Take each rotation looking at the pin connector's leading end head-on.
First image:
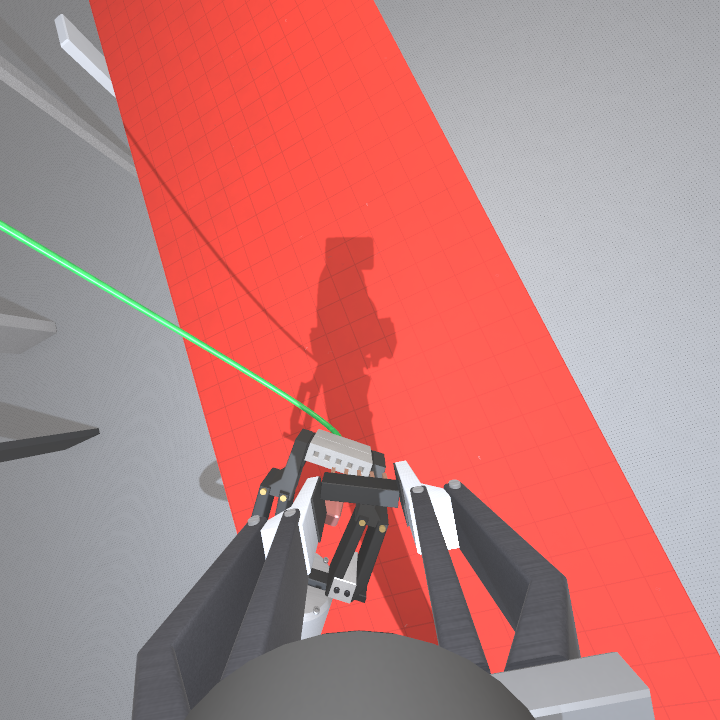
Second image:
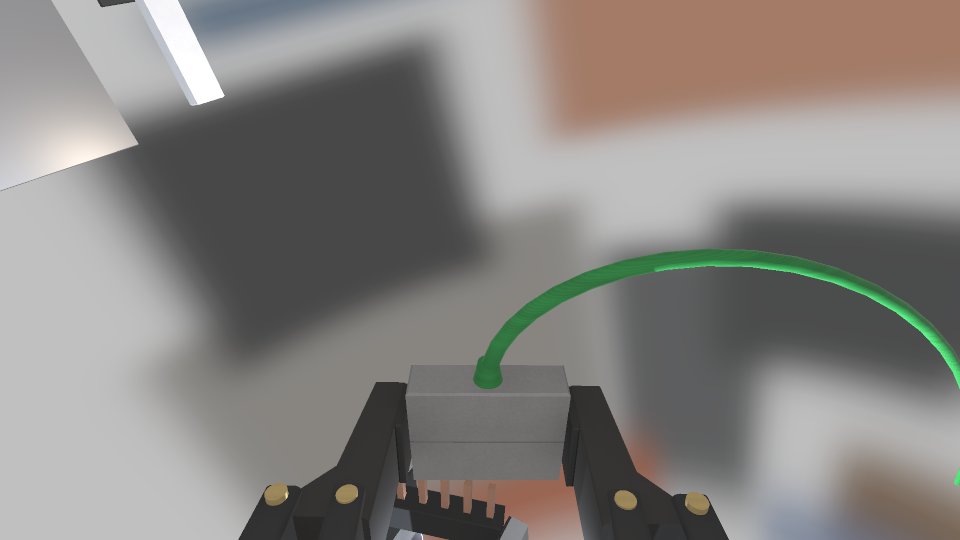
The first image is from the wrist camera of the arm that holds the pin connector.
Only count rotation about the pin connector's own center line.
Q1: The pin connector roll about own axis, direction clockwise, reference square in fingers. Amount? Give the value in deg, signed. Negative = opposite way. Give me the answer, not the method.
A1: -17

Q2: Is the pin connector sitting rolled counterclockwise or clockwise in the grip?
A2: Counterclockwise

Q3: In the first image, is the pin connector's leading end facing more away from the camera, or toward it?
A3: Away
